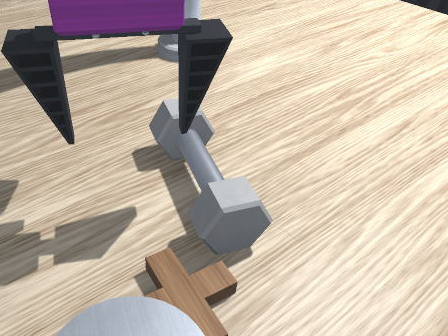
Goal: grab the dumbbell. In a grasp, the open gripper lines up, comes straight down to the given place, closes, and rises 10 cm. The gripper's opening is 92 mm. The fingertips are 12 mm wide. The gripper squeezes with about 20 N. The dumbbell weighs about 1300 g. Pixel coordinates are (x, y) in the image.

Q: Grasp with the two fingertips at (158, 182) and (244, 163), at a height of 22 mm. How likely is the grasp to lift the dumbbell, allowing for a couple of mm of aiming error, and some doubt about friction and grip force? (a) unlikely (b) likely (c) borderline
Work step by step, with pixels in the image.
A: Way in: clear.
The fingers overlap it by 19 mm from their tips.
Width at the pads: 24 mm
Once gripped, the pads press on it head-on.
Weight: about 1300 g
Center of mass: (202, 166), 1 mm horizontally from the middle of where it's gripped
The pads can hold that.
Answer: b
